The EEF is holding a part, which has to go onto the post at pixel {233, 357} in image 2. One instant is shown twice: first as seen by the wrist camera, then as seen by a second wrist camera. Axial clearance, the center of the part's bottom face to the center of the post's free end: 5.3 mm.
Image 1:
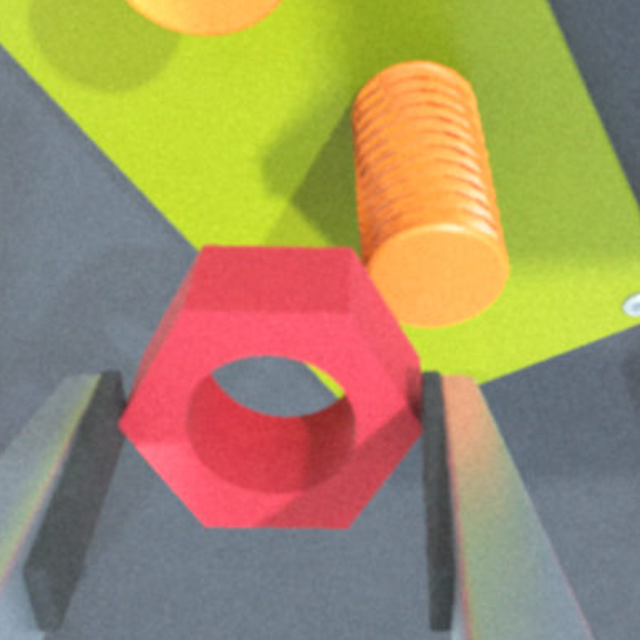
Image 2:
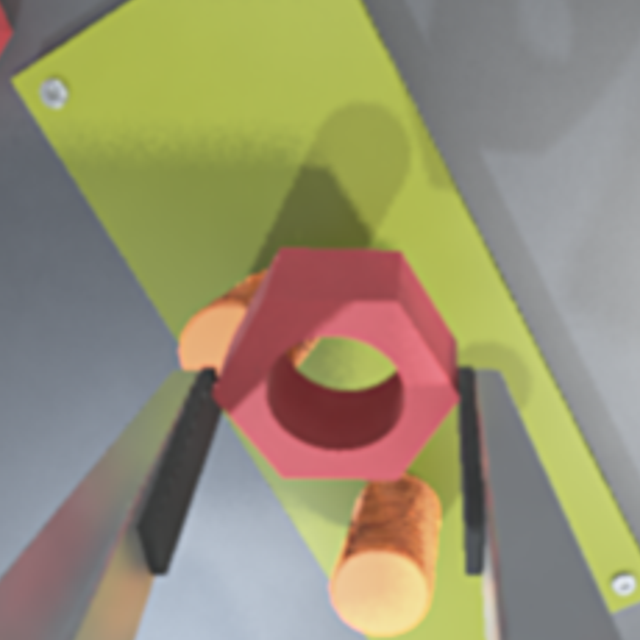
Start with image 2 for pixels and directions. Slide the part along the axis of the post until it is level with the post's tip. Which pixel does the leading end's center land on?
(351, 328)

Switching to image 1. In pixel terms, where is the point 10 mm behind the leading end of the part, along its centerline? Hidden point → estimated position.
(274, 406)

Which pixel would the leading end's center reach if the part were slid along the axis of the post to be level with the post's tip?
(282, 317)

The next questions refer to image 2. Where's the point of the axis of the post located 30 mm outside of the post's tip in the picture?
(153, 432)

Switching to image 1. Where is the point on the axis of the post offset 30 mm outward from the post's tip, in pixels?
(467, 517)

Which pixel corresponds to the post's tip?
(436, 281)

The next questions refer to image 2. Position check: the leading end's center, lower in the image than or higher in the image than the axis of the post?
higher

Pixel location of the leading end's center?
(344, 337)

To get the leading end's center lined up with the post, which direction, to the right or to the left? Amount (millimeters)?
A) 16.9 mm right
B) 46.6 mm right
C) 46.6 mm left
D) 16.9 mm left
D

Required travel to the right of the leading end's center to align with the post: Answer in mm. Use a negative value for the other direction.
-16.9

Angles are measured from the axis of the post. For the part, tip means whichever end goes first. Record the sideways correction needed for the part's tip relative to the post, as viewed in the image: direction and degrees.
Right, 4°

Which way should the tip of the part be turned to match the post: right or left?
Right

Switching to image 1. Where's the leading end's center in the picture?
(282, 353)

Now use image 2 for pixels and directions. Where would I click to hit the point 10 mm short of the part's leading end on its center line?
(338, 379)

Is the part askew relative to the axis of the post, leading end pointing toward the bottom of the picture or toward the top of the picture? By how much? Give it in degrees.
17 deg up

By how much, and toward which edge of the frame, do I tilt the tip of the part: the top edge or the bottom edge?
17° toward the bottom edge
